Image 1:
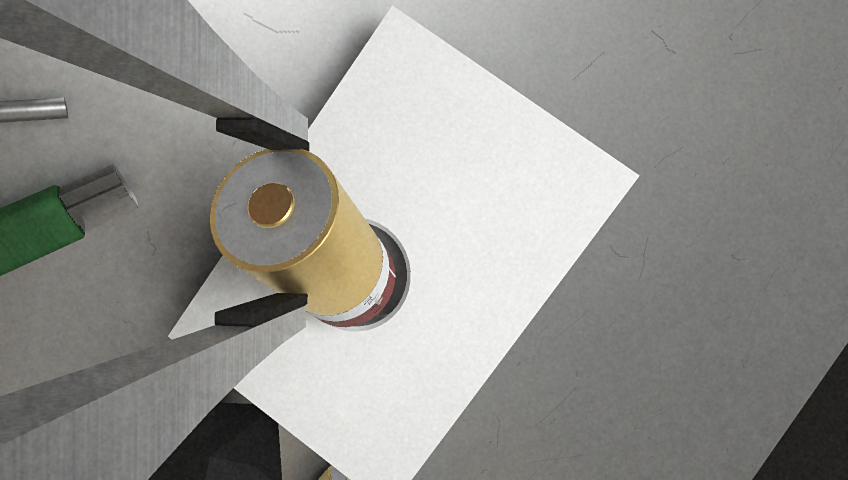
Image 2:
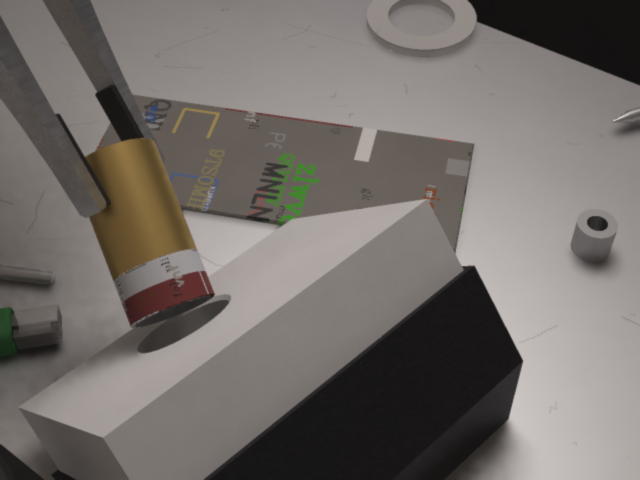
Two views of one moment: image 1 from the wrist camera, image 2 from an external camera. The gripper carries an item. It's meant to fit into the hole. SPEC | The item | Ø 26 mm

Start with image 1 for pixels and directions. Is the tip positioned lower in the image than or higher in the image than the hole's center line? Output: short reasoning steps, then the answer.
Tip at [347, 279], hole at [354, 274]
Gap along the axis ≈ 4.6 mm
Pushed straight in, it lands at [352, 277]
Its miss has a component of 3.3 px down in the image
Scale that way ≈ 3.65 px/mm
Offset = 3.3 / 3.65 = 0.9 mm
Answer: Lower

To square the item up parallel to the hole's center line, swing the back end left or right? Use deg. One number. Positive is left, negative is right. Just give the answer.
-3

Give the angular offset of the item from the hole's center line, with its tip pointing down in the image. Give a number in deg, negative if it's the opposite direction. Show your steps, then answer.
Tip at [347, 279]
50 mm back along its center line: [272, 206]
If it were straight, that would be at [280, 302]
The difference has a component of 95.4 px up in the image
At about 5.34 px/mm, that's 95.4 / 5.34 = 17.9 mm
Its back end leans asin(17.9 / 50) = 21° that way, so its tip points down in the image
Answer: 21
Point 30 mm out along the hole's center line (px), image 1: [322, 285]
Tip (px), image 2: [173, 311]
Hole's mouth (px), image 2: [184, 323]
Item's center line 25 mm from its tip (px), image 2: [143, 233]
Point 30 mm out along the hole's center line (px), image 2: [132, 235]
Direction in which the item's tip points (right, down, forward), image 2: [0.38, 0.92, -0.13]
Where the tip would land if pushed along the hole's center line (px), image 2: [181, 325]

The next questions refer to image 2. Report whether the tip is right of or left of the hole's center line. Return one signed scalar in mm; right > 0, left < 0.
-1.0
